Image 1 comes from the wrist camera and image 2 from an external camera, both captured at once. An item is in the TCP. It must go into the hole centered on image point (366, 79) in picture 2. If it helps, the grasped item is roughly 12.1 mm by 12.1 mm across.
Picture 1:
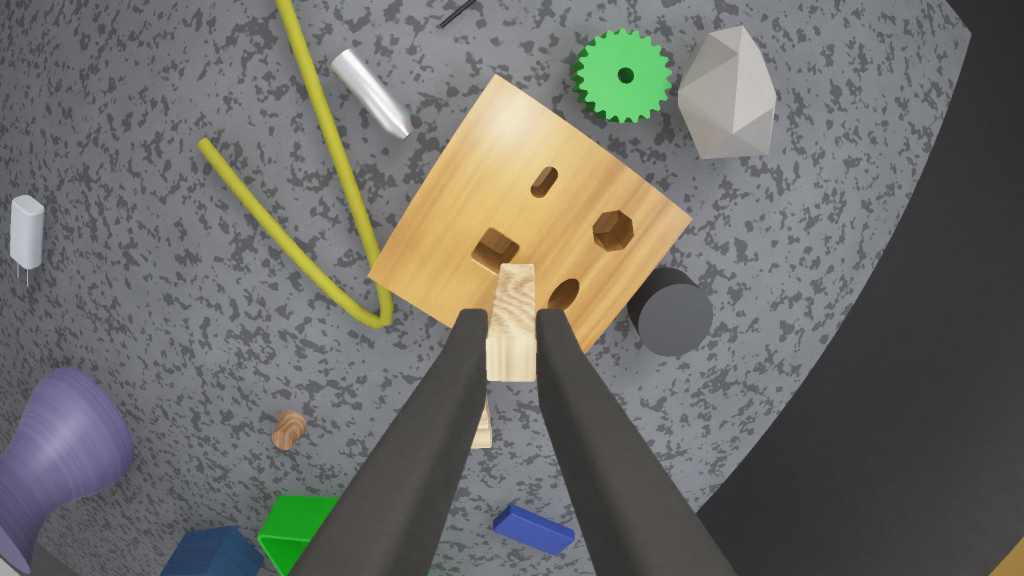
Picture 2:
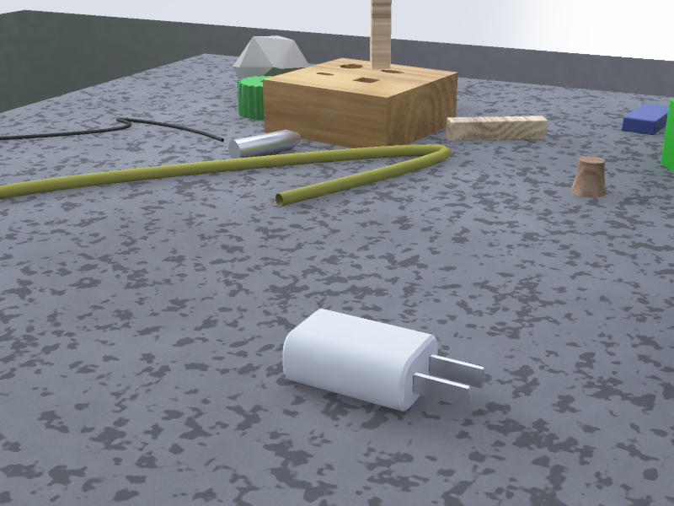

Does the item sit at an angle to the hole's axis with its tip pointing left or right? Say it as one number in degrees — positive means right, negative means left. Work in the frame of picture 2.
1
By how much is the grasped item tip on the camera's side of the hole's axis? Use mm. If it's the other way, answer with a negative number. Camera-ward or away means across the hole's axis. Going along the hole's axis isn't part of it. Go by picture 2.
-8.5
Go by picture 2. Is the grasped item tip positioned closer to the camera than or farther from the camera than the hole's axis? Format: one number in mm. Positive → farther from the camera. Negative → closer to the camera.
8.5
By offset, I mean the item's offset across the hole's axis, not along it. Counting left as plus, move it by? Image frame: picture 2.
8.1 mm
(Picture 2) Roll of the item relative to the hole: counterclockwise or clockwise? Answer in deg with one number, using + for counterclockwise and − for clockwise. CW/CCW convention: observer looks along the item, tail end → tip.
34
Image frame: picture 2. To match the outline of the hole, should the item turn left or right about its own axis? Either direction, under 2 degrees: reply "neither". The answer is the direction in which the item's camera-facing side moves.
left
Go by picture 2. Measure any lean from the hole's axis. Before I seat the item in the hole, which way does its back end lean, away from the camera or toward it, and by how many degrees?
Toward the camera, by 2 degrees.
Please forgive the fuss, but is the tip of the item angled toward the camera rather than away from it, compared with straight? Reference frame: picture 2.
No
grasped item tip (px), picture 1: (517, 279)
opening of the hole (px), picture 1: (495, 252)
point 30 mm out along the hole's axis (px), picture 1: (491, 279)
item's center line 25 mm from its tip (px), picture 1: (515, 306)
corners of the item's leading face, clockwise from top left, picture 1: (500, 263), (534, 264), (533, 295), (500, 295)
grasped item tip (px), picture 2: (380, 67)
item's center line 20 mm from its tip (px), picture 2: (380, 34)
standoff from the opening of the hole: 6.2 mm
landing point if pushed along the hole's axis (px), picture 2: (380, 77)
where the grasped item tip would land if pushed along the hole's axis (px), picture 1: (516, 274)
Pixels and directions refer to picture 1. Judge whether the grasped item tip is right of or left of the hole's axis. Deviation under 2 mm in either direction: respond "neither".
right
